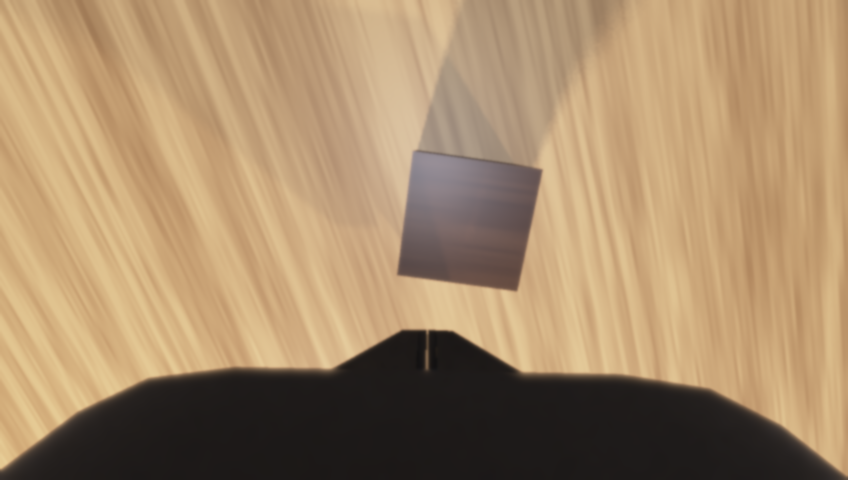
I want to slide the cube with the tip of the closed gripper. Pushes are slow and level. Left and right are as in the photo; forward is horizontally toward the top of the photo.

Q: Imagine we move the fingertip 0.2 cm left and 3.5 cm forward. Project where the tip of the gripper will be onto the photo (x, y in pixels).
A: (420, 206)

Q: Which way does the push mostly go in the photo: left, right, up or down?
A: up

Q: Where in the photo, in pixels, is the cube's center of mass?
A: (462, 213)

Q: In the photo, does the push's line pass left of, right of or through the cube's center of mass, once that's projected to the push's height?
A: Left of it

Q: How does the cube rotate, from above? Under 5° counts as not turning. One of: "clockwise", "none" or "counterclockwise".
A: clockwise
